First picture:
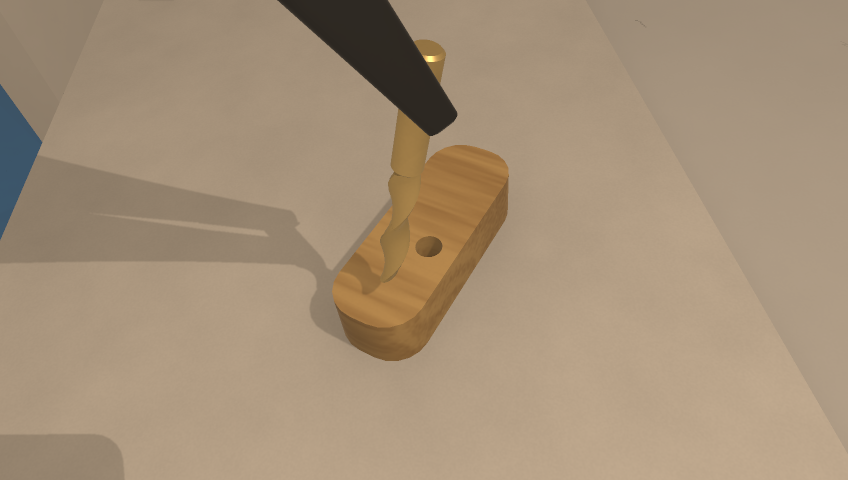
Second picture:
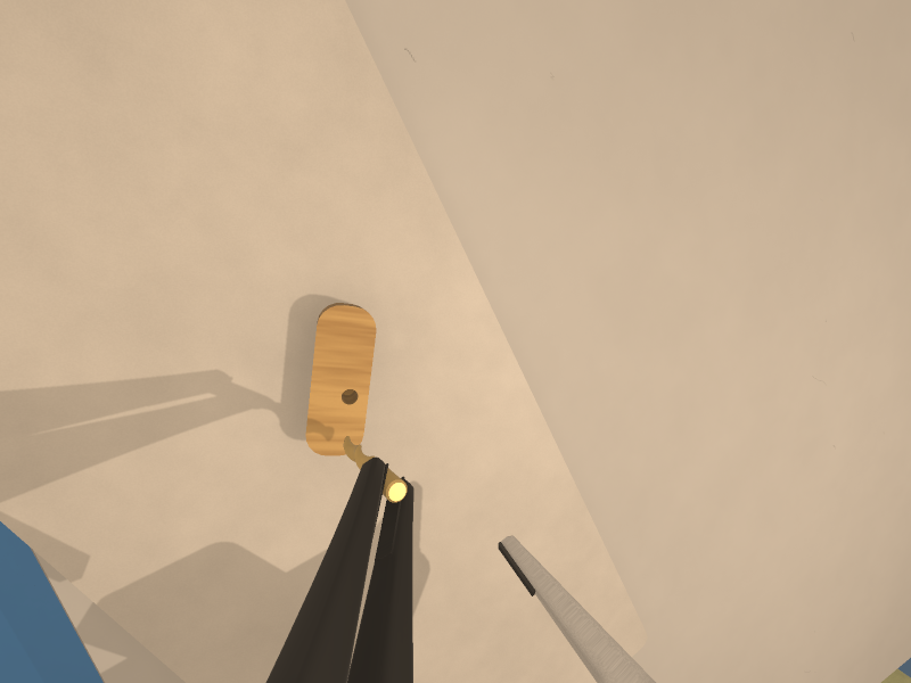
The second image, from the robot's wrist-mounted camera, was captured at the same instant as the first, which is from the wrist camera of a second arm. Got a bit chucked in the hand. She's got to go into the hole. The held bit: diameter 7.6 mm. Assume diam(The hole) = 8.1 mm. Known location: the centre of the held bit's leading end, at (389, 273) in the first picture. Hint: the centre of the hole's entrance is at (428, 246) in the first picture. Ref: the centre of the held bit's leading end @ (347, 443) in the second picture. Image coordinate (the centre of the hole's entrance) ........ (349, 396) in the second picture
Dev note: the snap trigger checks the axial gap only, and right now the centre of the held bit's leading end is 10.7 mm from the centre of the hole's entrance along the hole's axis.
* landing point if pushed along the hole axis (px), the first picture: (394, 296)
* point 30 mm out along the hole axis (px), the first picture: (420, 173)
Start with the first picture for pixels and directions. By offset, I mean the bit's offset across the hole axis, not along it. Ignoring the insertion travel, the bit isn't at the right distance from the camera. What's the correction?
Move it farther from the camera.
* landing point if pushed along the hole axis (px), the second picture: (345, 435)
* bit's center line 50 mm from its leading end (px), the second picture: (381, 476)
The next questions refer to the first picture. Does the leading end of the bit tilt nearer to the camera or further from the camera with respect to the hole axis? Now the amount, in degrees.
nearer, 2 deg
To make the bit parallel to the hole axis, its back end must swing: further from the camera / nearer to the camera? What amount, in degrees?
nearer, 2 deg
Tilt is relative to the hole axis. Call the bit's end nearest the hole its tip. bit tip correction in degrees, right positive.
14
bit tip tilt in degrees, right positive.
-14
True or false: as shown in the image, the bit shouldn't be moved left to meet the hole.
True
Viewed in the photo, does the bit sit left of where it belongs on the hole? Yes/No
Yes
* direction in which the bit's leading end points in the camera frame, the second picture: [-0.50, -0.01, 0.87]
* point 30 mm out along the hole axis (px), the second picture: (354, 417)
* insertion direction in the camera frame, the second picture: [-0.33, -0.16, 0.93]
